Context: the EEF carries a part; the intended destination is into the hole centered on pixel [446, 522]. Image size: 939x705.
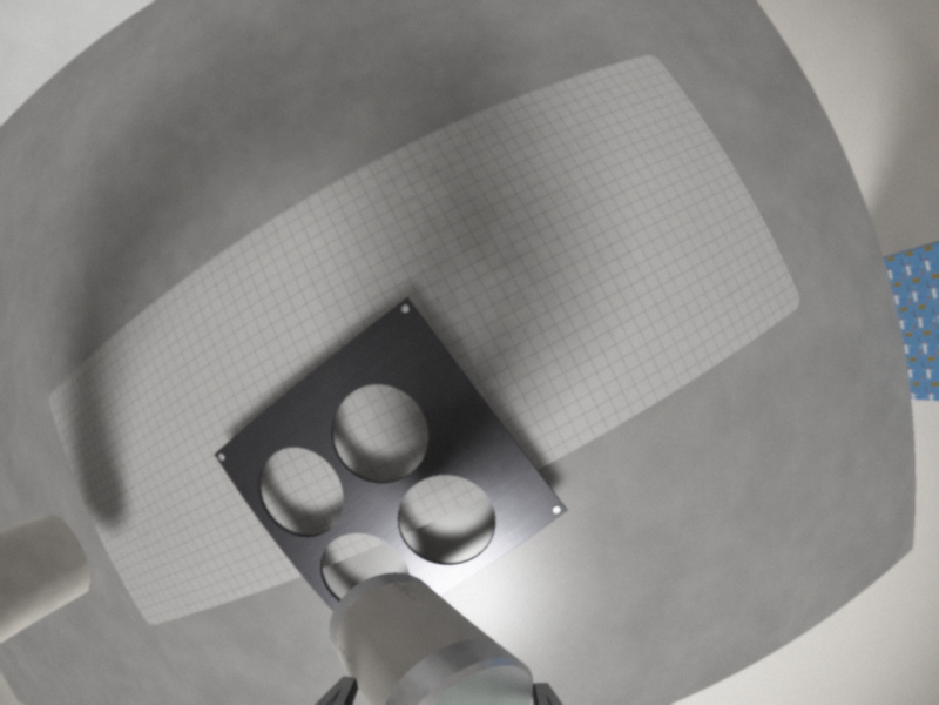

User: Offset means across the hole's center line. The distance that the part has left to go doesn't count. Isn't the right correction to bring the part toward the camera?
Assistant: Yes
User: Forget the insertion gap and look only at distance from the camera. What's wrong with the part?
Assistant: Too far from the camera.
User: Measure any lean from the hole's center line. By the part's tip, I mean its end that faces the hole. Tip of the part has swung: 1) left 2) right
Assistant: 1
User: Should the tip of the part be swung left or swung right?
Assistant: It should be swung right.
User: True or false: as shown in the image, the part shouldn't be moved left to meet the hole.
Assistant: True
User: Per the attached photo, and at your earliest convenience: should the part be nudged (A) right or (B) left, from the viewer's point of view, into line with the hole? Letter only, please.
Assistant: A
